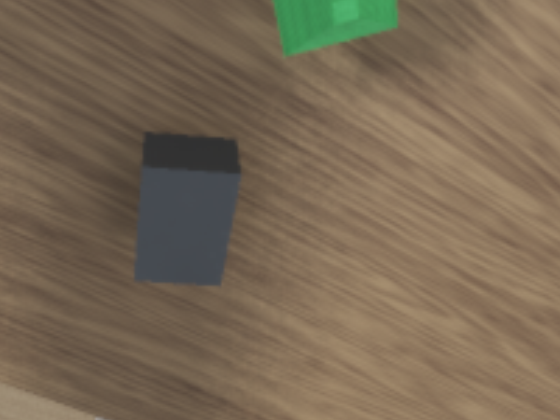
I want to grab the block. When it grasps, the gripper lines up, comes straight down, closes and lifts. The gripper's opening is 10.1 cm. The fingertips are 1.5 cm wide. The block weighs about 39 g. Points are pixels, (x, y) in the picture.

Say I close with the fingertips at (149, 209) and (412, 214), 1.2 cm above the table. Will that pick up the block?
No.
